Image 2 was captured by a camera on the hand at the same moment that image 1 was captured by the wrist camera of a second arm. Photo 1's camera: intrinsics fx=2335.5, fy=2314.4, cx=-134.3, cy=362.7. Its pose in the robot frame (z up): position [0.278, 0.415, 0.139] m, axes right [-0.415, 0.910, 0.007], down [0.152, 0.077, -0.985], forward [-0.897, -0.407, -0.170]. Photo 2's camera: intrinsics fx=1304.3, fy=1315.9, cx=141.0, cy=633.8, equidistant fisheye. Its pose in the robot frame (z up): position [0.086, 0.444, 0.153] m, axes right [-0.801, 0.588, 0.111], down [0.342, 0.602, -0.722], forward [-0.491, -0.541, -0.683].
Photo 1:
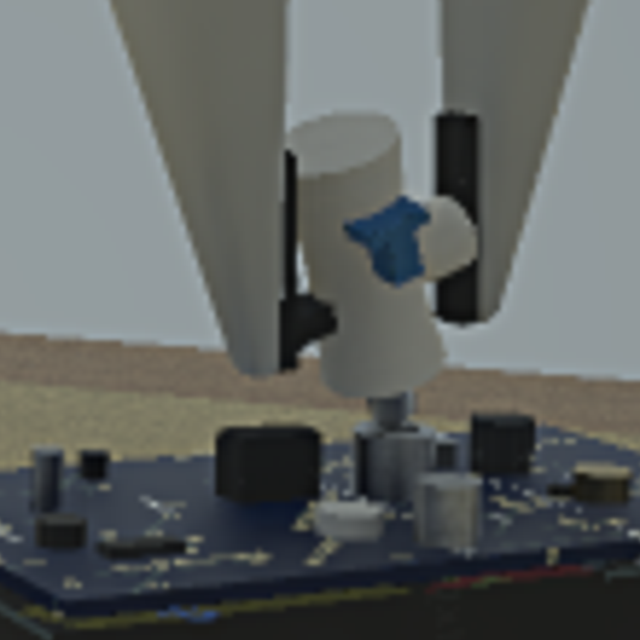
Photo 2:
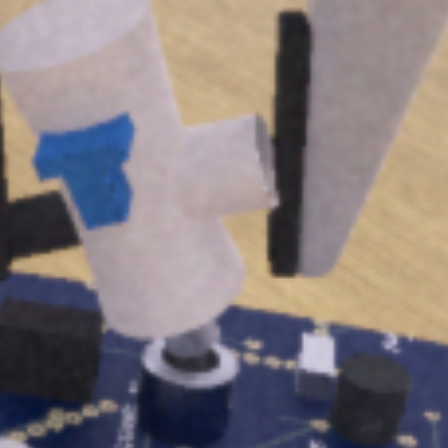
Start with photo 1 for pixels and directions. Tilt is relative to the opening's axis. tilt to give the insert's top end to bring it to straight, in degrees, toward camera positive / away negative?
-23°
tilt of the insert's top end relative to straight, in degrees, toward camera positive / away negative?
+23°
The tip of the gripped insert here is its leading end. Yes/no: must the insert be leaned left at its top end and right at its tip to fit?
no
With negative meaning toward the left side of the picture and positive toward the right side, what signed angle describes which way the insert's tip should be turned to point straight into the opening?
-12°
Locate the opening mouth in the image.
(394, 427)
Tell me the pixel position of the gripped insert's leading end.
(393, 411)
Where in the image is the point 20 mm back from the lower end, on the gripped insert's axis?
(361, 266)
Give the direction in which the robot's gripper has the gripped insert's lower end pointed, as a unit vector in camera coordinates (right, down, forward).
[0.29, 0.83, 0.47]
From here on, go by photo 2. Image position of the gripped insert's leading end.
(193, 340)
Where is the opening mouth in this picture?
(191, 357)
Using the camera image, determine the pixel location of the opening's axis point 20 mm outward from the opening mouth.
(219, 173)
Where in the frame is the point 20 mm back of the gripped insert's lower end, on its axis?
(128, 176)
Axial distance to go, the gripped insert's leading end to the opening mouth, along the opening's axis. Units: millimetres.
1.8 mm
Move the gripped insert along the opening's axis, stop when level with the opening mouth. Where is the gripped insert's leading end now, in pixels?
(190, 355)
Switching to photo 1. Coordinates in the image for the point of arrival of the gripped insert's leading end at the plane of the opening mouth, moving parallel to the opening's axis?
(393, 427)
